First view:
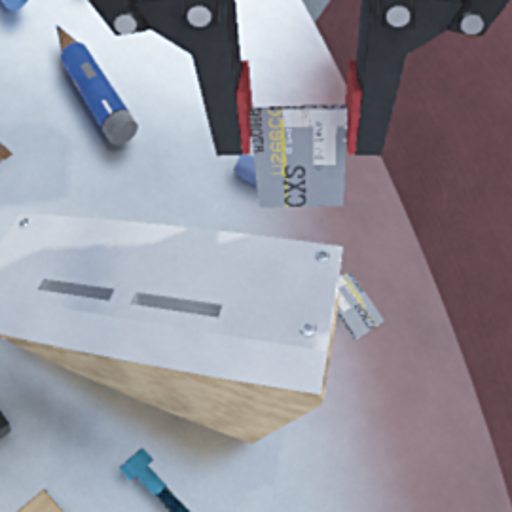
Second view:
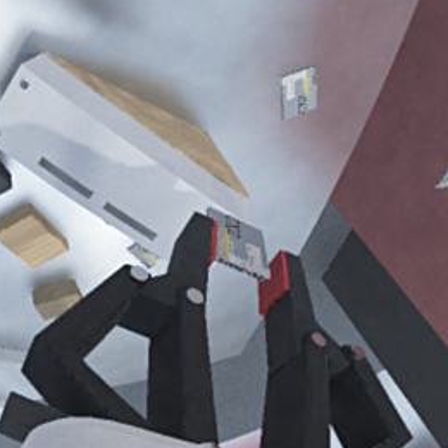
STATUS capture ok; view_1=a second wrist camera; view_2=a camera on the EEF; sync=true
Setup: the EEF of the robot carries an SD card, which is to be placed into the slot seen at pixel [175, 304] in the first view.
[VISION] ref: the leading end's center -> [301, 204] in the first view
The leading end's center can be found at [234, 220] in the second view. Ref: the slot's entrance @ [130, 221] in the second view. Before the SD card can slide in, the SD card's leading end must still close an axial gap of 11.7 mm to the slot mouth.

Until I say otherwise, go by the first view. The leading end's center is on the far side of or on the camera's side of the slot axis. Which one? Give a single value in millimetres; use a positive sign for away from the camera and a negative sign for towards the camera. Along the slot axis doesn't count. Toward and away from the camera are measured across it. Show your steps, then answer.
The first view: leading end at [301, 204], slot at [175, 304]
The second view: leading end at [234, 220], slot at [130, 221]
Let g be the gap along the axis, d the offset away from the first view's camera, and s the offset to the right in the first view
s ≈ 38.3 mm
In the first view it looks 17.1 mm out along the axis: 0.63 g + 0.75 d - 0.17 s = 17.1
In the second view it looks -11.1 mm out along the axis: 0.55 g - 0.84 d + 0.02 s = -11.1
Solving: g = 11.6 mm, d = 21.7 mm
=> +21.7

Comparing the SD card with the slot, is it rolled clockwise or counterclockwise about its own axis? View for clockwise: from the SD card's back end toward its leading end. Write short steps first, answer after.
Across its leading end, its midline runs from [259, 205] to [342, 204]
Matched to the slot, that would run from [260, 201] to [342, 208]
So it's rolled about 10° counterclockwise
=> Counterclockwise

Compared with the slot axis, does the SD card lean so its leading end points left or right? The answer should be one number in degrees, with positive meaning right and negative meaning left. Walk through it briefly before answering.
Leading end at [301, 204]
30 mm back along its center line: [298, 114]
If it were straight, that would be at [303, 115]
The difference has a component of 4.7 px left
At about 4.0 px/mm, that's 4.7 / 4.0 = 1.2 mm
Its back end leans asin(1.2 / 30) = 2° that way, so its leading end points right
=> +2
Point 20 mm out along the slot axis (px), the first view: [160, 254]
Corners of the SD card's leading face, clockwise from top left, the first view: [259, 203], [342, 201], [342, 206], [259, 208]
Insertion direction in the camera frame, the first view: [-0.02, 0.57, 0.82]
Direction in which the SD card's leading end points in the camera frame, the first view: [0.02, 0.59, 0.81]
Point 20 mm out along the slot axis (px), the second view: [122, 248]
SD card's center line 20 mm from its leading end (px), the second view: [236, 248]
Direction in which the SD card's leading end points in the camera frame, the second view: [-0.01, -0.29, 0.96]
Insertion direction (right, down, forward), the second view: [-0.04, -0.32, 0.95]
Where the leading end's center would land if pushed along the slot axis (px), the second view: [232, 205]
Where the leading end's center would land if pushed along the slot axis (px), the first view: [300, 233]

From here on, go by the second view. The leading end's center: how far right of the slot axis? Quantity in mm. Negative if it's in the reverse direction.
+42.3
